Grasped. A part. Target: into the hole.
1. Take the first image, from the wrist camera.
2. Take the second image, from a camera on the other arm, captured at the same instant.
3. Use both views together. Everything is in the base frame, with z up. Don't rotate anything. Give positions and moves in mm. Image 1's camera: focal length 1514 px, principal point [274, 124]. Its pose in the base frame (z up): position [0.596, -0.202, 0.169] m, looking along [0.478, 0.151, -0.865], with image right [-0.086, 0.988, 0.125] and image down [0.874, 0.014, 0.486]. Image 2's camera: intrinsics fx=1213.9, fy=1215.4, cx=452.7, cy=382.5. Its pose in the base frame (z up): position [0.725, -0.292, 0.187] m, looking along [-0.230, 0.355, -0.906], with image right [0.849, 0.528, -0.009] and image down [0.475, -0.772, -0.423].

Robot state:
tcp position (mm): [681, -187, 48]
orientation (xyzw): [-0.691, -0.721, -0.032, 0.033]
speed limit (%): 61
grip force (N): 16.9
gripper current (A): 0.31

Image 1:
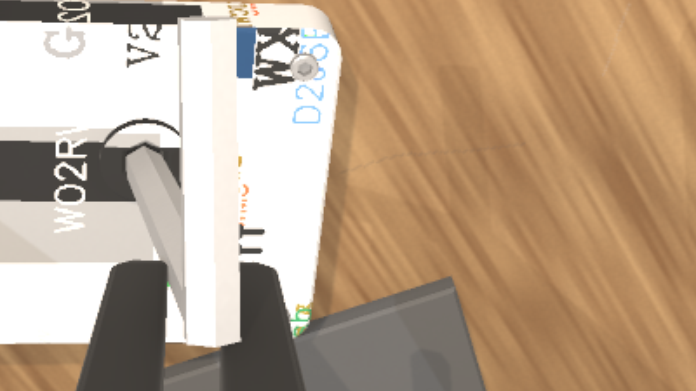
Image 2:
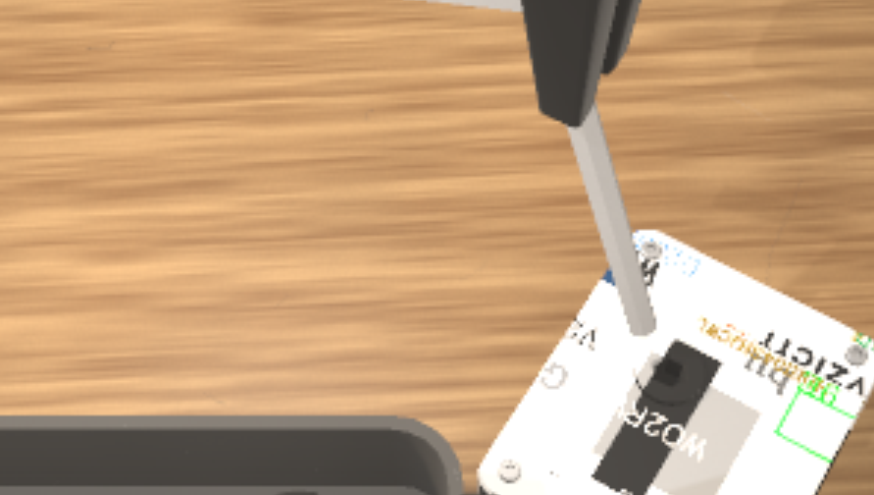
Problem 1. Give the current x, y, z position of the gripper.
[681, -187, 48]
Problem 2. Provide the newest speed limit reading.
61%
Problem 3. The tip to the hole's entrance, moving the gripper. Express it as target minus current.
[7, 1, -12]
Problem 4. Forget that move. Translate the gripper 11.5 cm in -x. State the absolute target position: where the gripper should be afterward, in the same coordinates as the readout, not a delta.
[566, -187, 48]
